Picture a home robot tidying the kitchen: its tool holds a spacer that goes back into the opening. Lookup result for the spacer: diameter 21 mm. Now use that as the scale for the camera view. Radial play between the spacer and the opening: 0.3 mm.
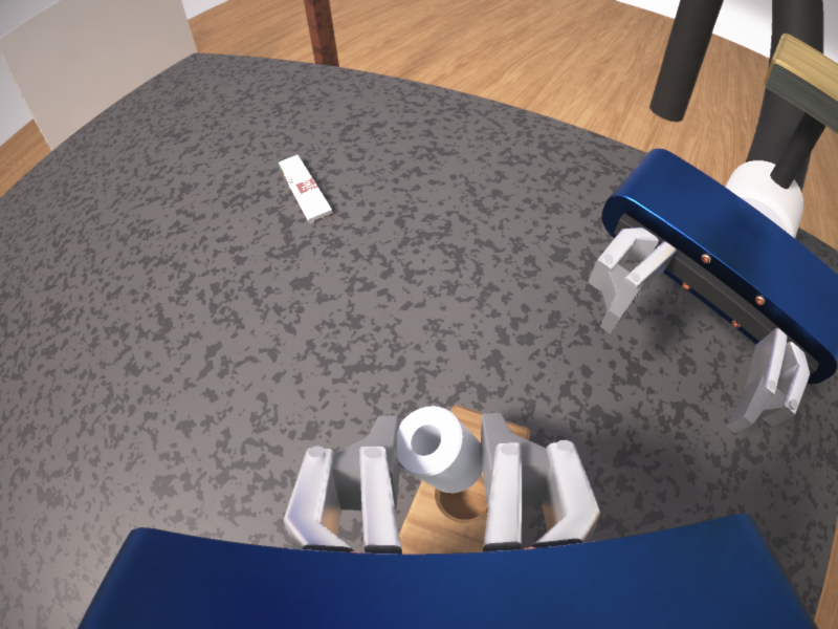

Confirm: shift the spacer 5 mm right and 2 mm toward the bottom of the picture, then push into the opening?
Not yet. Swing the spacer's top 21° right, pivoting on its leading end. Then make that move, and slide it straight in.
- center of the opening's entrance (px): (465,493)
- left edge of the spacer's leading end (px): (424,465)
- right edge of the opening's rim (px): (491,492)
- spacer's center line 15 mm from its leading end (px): (436,448)
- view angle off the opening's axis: 12°
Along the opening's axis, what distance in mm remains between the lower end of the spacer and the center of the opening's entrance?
Can't tell exactly when looking along the axis: probably 29 to 48 mm. A side view would help.
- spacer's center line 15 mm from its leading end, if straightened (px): (455,447)
